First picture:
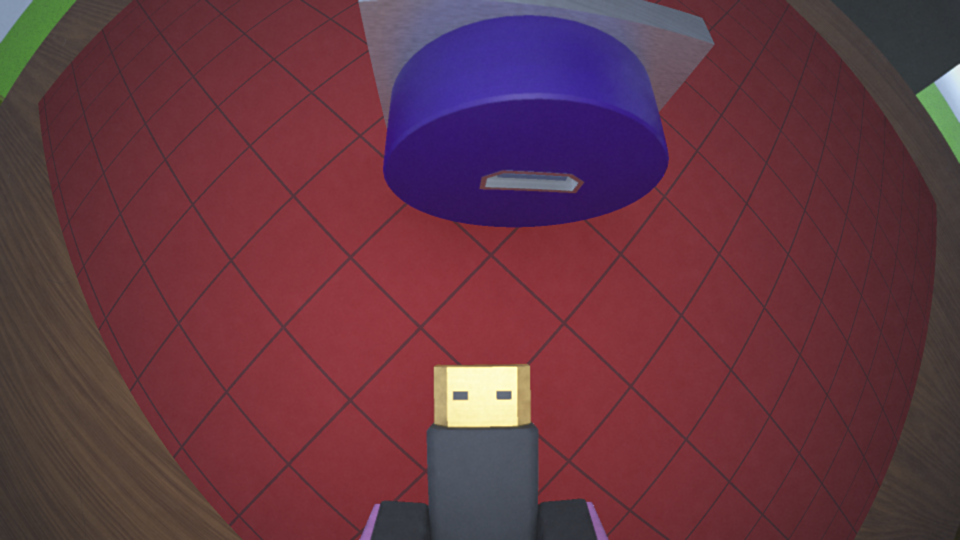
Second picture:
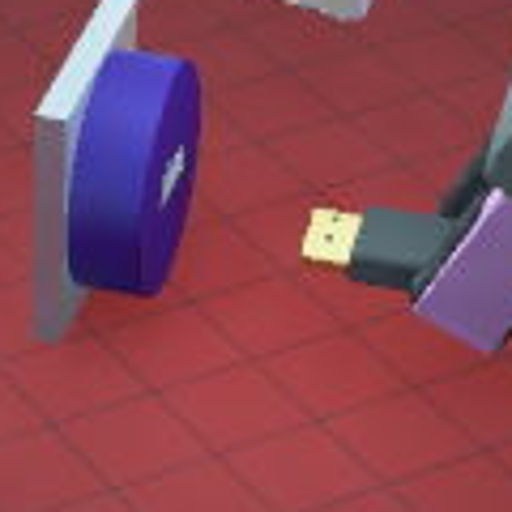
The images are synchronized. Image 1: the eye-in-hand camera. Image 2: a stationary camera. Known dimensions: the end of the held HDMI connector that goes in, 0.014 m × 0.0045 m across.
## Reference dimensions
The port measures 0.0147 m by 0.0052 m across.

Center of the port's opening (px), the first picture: (533, 181)
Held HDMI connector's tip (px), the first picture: (481, 365)
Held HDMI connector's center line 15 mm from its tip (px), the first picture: (482, 463)
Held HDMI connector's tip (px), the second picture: (309, 234)
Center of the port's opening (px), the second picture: (172, 173)
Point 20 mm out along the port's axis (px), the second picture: (277, 192)
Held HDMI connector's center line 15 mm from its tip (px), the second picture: (389, 248)
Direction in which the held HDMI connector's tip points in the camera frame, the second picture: [-0.95, -0.16, 0.27]
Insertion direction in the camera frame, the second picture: [-0.95, -0.16, 0.27]
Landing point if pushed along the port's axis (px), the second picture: (160, 207)
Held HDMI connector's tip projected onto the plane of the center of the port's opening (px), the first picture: (480, 186)
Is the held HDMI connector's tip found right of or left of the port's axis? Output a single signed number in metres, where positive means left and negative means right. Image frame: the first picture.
0.0085
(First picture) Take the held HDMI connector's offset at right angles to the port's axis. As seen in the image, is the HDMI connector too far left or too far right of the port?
Too far left
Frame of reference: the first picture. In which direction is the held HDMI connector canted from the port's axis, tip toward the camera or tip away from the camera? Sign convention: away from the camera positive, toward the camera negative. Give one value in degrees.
0
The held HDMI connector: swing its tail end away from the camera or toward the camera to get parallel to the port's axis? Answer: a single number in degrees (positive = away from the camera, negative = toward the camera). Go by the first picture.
0
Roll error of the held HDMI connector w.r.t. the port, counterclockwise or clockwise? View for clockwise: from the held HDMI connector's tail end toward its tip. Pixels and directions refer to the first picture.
Counterclockwise
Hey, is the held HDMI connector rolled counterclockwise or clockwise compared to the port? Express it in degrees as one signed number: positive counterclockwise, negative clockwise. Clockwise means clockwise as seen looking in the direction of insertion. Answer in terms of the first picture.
5
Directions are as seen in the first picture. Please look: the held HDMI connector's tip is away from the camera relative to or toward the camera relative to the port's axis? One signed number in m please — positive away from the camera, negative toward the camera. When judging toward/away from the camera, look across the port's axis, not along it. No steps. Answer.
0.0012
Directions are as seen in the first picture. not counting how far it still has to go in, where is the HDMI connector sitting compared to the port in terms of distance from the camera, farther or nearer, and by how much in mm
farther, 1.2 mm
